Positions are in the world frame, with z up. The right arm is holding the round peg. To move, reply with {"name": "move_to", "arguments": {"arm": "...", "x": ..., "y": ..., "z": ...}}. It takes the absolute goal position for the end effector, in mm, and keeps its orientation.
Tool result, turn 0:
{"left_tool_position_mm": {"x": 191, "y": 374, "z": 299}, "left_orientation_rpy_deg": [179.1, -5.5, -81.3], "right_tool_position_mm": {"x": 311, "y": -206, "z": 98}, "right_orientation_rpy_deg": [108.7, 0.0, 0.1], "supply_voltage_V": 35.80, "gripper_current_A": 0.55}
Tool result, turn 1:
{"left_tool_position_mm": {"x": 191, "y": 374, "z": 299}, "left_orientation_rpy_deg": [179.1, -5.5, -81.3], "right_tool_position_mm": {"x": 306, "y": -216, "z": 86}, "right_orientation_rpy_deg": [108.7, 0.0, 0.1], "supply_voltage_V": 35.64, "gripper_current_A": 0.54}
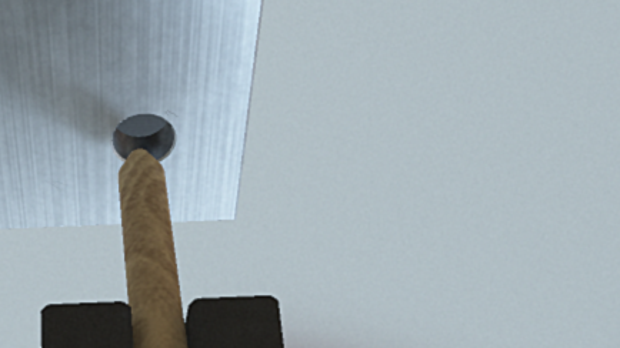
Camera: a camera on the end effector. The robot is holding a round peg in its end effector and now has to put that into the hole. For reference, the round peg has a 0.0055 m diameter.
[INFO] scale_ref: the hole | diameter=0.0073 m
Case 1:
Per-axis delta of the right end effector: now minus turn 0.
{"x": -5, "y": -10, "z": -12}
